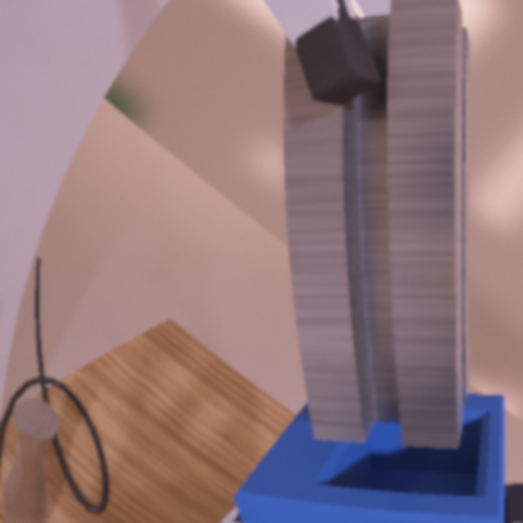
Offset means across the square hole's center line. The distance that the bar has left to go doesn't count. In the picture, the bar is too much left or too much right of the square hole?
Too much left

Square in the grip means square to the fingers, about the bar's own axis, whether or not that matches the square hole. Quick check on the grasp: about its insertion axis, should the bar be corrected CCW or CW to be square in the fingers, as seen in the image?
CW

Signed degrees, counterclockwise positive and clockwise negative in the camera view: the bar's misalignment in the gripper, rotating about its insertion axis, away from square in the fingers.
11°

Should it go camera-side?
Yes.

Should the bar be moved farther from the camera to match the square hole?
No
